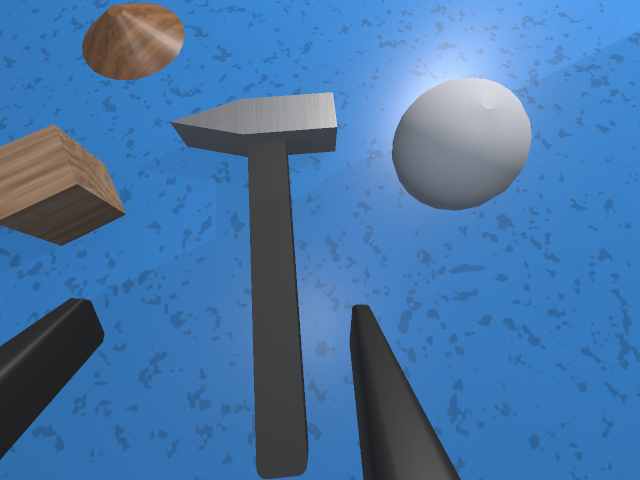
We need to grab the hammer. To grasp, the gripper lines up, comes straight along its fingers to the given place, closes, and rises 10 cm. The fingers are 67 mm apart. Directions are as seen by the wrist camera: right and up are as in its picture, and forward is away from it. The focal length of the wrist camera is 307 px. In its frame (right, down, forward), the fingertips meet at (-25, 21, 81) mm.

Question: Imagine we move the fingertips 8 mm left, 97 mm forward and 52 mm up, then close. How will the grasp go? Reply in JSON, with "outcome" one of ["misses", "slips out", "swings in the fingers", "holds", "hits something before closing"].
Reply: {"outcome": "holds"}

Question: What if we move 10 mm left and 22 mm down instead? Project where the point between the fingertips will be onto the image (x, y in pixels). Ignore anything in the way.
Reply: (186, 404)

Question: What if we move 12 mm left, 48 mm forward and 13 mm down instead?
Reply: (230, 321)

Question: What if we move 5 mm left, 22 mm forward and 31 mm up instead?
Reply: (230, 211)

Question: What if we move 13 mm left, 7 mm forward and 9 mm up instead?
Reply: (187, 282)

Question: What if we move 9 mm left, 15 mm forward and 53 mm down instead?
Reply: (211, 474)

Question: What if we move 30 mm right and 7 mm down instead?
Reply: (336, 346)
